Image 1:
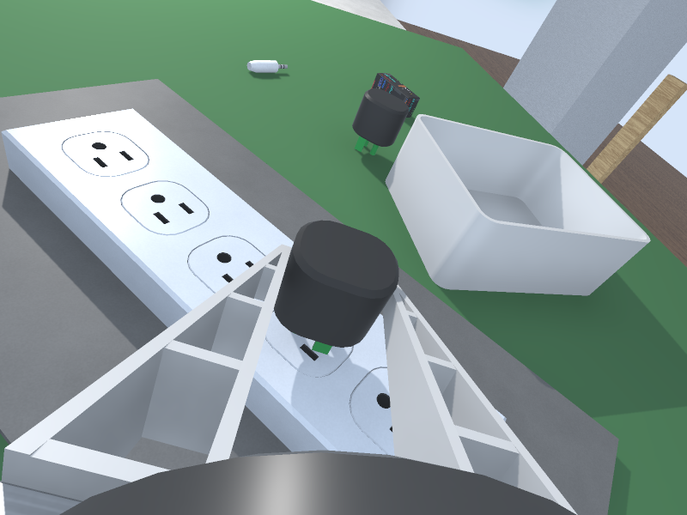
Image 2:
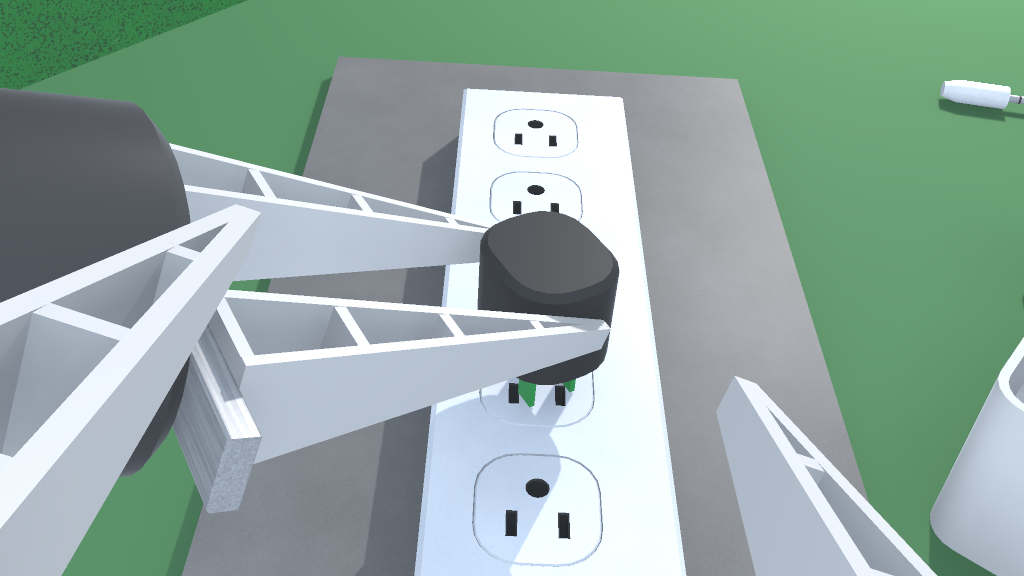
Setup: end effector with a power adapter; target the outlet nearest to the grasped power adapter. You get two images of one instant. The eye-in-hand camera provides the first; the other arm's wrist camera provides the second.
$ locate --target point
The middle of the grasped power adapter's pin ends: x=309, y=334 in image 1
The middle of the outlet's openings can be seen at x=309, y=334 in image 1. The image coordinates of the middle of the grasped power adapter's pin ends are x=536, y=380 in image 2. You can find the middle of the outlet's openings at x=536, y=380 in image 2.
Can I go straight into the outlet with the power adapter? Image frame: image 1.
Not yet. Roll the power adapter 29.9° clockwise, as seen from its rear end. Then push it straight in.

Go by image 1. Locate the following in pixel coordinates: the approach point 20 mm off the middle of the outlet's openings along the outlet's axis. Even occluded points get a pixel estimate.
x=325, y=302

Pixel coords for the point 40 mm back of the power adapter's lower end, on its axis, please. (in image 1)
x=343, y=265

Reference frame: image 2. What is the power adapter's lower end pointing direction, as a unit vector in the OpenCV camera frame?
[-0.06, 0.77, 0.64]

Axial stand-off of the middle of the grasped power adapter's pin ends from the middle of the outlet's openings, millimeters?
0.2 mm

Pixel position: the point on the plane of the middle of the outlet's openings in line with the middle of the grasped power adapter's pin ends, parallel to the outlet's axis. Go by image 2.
x=536, y=380

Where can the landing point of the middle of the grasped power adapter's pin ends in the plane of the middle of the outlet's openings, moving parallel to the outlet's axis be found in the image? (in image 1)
x=309, y=334

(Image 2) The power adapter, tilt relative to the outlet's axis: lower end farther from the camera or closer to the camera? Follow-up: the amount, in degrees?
0.0°
